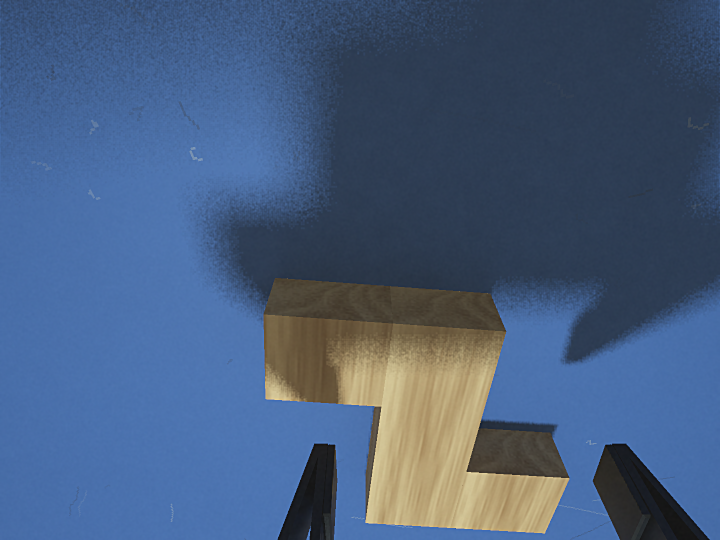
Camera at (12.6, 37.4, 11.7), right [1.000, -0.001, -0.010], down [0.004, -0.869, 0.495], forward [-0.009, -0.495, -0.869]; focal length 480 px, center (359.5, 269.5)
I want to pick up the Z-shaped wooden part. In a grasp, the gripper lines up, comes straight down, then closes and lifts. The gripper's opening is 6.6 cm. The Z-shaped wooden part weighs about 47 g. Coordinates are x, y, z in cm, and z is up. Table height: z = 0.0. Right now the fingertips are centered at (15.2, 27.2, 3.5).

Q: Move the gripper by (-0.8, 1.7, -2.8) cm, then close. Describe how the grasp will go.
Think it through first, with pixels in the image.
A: Open fingertips: (313, 340) and (544, 339)
Their height above the table: 0.8 cm
Way in: a finger hits the Z-shaped wooden part at (310, 383).
Answer: A finger hits the Z-shaped wooden part on the way in.
